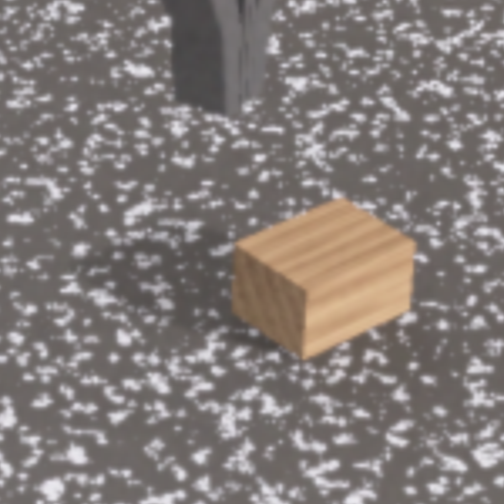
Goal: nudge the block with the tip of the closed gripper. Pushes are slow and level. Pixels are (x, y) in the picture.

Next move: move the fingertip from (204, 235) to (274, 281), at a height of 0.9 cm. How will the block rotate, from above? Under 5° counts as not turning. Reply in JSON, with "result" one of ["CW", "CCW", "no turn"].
{"result": "CCW"}
